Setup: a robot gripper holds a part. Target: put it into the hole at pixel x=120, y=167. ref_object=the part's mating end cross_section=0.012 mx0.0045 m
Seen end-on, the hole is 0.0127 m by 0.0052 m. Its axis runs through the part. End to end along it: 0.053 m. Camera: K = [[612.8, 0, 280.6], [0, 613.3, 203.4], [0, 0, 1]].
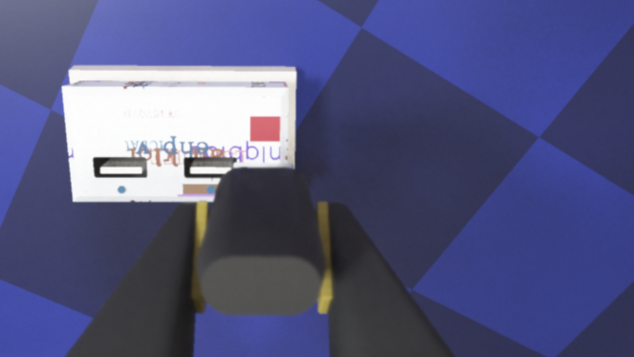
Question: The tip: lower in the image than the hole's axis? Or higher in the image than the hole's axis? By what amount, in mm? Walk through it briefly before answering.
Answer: Tip at (263, 173), hole at (120, 167)
Gap along the axis ≈ 20.3 mm
Pushed straight in, it lands at (263, 151)
Its miss has a component of 14.9 px toward the top of the picture
Scale that way ≈ 4.15 px/mm
Offset = 14.9 / 4.15 = 3.6 mm
So: higher, 3.6 mm
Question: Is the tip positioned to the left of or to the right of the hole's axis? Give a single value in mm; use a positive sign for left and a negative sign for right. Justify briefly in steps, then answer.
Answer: Tip at (263, 173), hole at (120, 167)
Gap along the axis ≈ 20.3 mm
Pushed straight in, it lands at (263, 151)
Its miss has a component of 144.2 px right
Scale that way ≈ 4.26 px/mm
Offset = 144.2 / 4.26 = 33.8 mm
So: -33.8
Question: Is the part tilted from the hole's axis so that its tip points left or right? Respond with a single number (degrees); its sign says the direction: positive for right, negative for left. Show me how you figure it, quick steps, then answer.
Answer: Tip at (263, 173)
50 mm back along its center line: (261, 276)
If it were straight, that would be at (263, 272)
The difference has a component of 1.9 px left
At about 7.93 px/mm, that's 1.9 / 7.93 = 0.2 mm
Its tail end leans asin(0.2 / 50) = 0° that way
So: 0
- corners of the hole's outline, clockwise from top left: (92, 156), (146, 156), (147, 178), (93, 178)
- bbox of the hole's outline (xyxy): [92, 156, 147, 178]
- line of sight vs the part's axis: 15°
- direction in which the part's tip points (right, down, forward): [-0.02, -0.31, 0.95]
